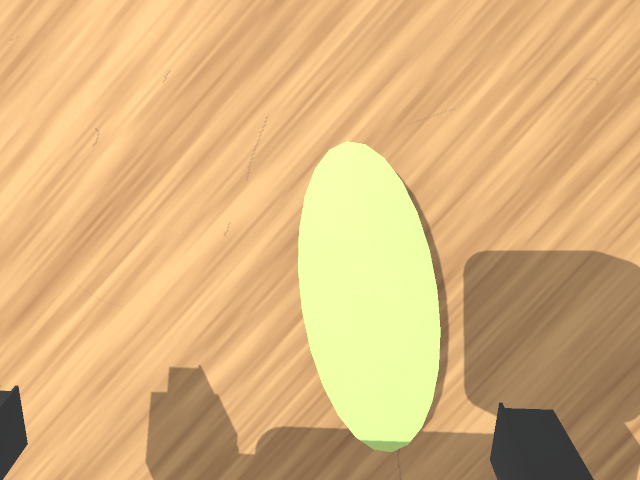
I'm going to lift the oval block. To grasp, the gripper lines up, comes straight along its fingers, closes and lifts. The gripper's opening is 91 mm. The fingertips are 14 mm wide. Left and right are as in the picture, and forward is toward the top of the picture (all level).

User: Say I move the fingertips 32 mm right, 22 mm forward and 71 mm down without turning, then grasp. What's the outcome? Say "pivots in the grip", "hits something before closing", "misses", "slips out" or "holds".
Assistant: holds

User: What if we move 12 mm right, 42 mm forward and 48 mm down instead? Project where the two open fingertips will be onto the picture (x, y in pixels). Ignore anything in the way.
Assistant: (148, 194) and (490, 207)

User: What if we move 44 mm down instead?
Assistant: (104, 351) and (446, 363)
